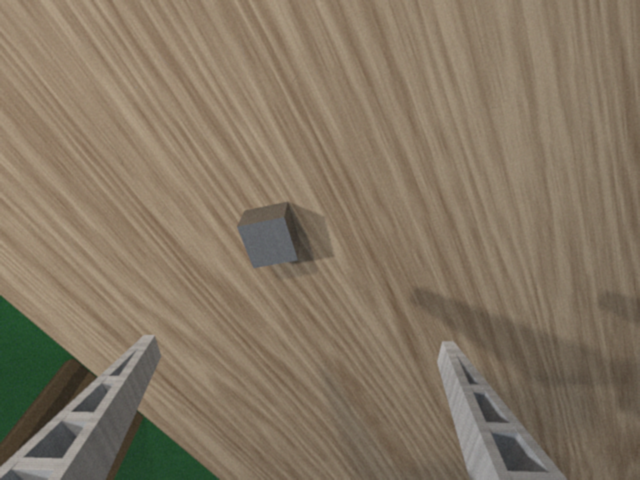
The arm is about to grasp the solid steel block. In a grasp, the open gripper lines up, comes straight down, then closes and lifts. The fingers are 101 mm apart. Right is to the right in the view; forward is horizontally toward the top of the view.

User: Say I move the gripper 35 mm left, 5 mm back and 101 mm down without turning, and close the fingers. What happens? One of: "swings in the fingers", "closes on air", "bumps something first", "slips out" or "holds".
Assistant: holds

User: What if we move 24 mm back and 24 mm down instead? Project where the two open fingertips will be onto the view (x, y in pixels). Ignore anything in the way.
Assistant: (191, 343) and (416, 348)

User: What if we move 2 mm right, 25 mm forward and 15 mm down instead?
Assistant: (166, 265) and (447, 270)

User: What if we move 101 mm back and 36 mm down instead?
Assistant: (222, 420) and (394, 425)

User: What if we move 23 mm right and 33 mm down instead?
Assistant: (241, 289) and (473, 293)
